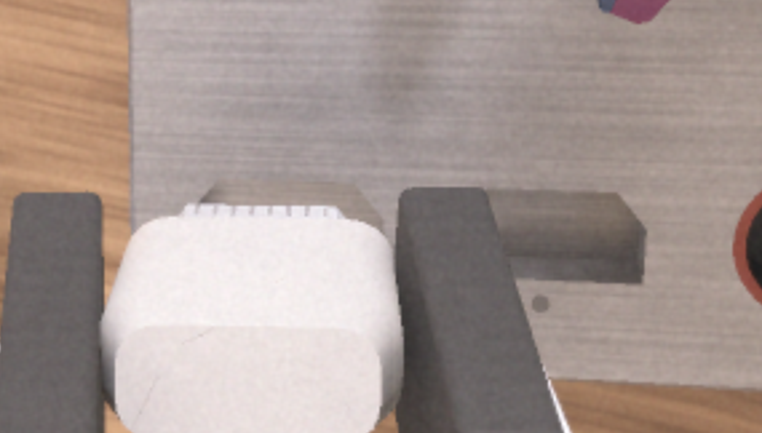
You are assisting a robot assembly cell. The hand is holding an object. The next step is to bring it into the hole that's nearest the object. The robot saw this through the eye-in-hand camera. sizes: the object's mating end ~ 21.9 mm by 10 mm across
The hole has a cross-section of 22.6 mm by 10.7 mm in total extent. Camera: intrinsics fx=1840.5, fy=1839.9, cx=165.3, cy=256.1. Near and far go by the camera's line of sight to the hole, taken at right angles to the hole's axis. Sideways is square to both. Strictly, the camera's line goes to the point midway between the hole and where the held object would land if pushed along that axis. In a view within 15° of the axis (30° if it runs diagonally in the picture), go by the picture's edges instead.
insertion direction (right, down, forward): [0.17, -0.29, 0.94]

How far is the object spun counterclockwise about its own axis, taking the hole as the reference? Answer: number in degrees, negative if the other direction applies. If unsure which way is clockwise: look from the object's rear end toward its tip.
0
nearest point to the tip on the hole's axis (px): [261, 284]
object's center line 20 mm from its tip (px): [254, 312]
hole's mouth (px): [285, 225]
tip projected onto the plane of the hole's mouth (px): [286, 195]
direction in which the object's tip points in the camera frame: [0.08, -0.29, 0.95]
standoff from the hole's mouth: 23 mm
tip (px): [261, 251]

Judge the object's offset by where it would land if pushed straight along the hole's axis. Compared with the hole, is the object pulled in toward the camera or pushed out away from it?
Pulled in

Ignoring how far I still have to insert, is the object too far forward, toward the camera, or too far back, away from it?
It's too far forward.

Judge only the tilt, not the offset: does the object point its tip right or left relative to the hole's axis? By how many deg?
5° left

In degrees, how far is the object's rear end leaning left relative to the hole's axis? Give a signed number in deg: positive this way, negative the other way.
-5
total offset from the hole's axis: 4 mm
